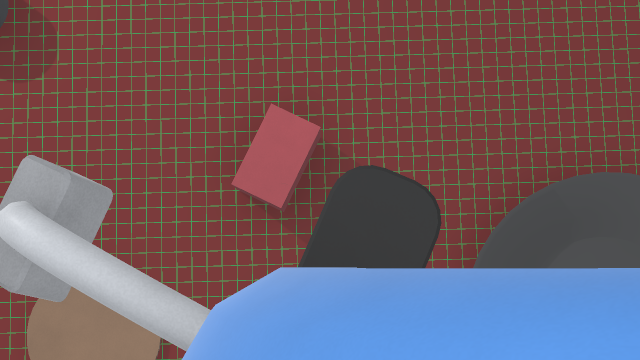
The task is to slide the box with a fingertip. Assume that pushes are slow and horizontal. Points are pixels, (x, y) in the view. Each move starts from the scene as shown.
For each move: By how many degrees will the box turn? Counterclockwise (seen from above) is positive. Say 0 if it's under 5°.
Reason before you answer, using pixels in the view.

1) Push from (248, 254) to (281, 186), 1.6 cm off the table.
Center of mass: (277, 159)
Looking along the push, its line passes 1.1 cm right of the center of mass.
Pushing on the right turns it counterclockwise.
Answer: 13

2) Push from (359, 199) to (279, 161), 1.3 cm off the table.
Center of mass: (277, 159)
The line of the push goes through the center of mass.
That leaves almost no lever to turn it.
Answer: 0
